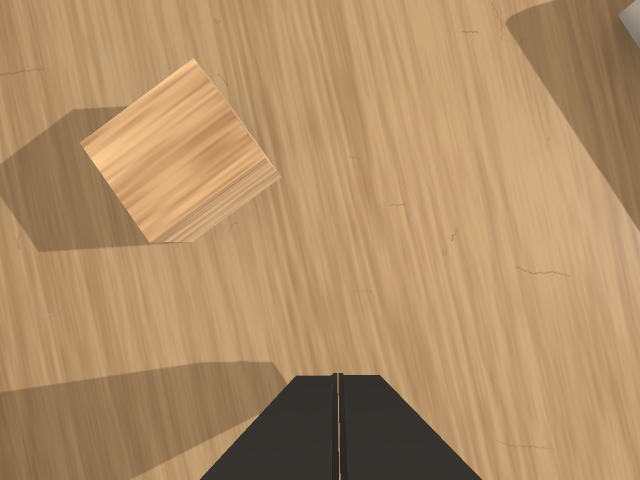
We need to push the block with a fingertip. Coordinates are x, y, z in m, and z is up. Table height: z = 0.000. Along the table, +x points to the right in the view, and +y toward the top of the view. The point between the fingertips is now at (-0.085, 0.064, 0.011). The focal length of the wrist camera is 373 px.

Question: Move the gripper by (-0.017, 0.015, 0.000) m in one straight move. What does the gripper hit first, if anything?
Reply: Nothing
